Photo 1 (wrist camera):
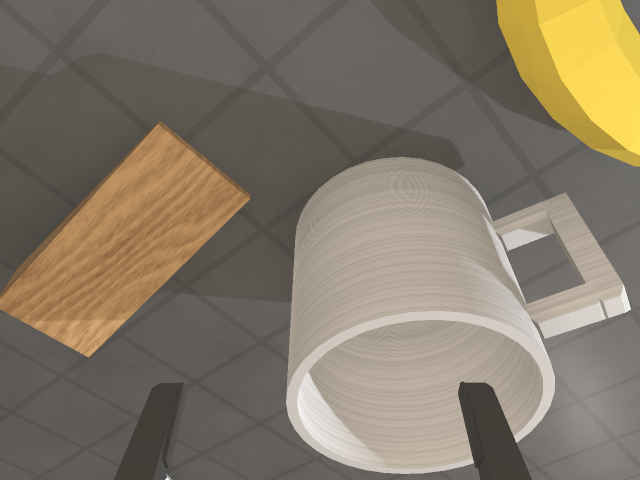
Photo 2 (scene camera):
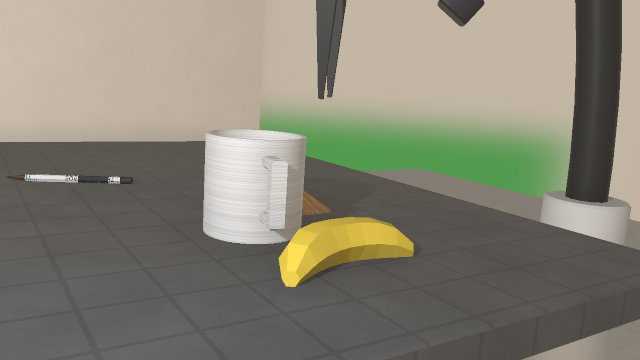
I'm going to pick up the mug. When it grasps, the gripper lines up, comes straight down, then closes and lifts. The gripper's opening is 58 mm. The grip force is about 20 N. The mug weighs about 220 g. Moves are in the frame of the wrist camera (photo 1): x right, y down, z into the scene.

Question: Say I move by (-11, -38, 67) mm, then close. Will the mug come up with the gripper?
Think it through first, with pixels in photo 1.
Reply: Open fingertips: (201, 221) and (375, 220)
Their height above the table: 40 mm
Way in: a finger hits the mug at (388, 314).
Answer: No.

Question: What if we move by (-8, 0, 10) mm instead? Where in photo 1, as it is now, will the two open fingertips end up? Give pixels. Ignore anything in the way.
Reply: (162, 375) and (413, 375)

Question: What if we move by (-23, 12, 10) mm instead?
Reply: (95, 426) and (346, 426)

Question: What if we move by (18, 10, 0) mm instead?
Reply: (271, 434) and (544, 434)

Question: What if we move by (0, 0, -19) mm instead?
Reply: (159, 416) and (485, 415)
